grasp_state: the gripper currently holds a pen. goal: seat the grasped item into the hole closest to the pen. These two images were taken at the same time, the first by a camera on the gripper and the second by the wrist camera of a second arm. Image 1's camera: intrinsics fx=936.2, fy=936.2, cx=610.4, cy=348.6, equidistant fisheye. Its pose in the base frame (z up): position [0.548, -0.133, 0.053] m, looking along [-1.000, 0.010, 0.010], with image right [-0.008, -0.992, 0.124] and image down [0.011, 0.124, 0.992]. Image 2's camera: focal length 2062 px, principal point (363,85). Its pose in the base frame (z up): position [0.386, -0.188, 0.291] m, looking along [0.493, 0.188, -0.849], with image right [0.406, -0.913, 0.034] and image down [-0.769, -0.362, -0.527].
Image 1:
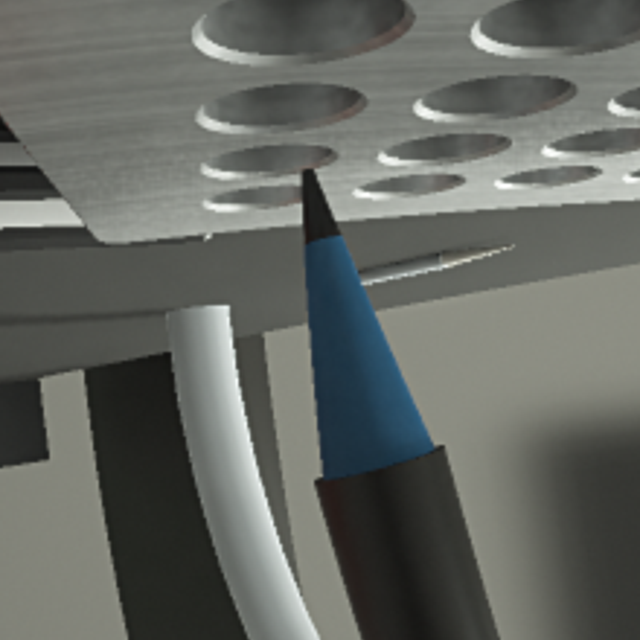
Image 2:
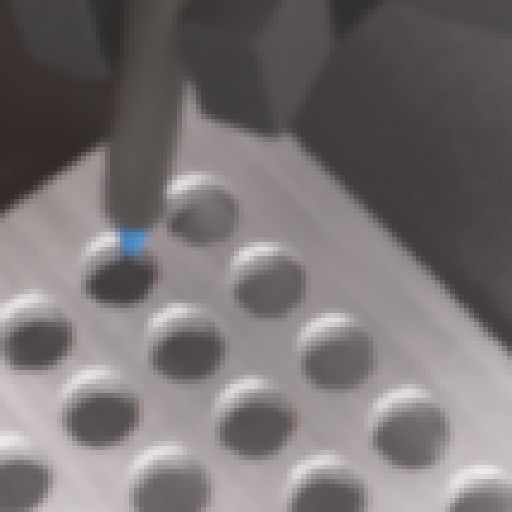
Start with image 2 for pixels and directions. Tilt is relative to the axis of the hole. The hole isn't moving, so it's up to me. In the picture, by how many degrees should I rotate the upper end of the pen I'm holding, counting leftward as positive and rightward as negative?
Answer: 5.7°
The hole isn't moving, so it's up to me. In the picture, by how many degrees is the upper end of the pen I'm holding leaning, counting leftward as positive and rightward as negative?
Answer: -5.7°
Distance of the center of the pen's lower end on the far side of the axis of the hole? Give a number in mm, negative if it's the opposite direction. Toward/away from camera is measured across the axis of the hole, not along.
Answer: -0.6
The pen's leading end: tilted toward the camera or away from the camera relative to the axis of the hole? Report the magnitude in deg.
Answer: 4.8° away
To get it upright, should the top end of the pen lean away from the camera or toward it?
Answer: away
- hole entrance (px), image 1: (282,110)
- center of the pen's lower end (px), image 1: (307,170)
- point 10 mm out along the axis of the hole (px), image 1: (294,263)
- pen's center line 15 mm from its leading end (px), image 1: (362,403)
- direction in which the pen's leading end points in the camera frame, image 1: [-0.25, -0.97, -0.02]
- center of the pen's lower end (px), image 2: (128,259)
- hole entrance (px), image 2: (119,271)
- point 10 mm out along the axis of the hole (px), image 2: (114,238)
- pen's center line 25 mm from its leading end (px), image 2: (137,182)
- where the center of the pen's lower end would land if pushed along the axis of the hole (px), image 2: (130,273)
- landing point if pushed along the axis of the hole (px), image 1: (302,105)
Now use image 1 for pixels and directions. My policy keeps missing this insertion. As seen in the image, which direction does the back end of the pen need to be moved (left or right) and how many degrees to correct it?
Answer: Left, 7.2 degrees
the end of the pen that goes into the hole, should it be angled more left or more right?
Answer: right
